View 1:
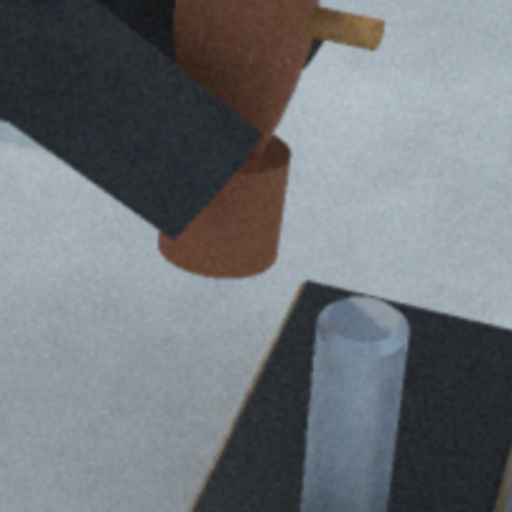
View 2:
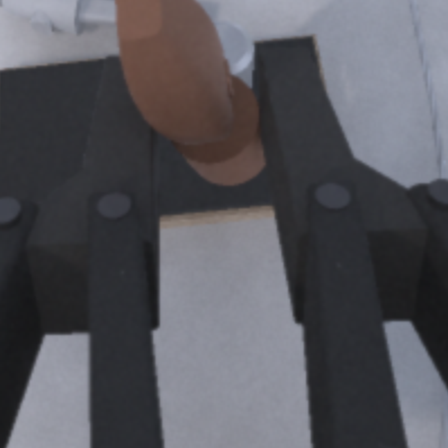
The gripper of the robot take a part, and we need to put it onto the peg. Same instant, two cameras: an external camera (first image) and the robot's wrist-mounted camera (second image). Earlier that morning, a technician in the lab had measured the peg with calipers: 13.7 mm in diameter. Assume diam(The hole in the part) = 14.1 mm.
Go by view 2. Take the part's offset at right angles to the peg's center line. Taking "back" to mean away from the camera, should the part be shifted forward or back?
back

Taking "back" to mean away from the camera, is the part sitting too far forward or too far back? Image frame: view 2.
too far forward

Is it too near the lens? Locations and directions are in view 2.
Yes

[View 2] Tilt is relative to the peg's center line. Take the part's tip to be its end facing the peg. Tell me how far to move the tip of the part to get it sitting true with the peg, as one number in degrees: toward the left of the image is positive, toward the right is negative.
11°

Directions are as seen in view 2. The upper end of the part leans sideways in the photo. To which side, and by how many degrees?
Left, 11°

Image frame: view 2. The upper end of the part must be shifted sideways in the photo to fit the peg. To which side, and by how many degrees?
Right, 11°
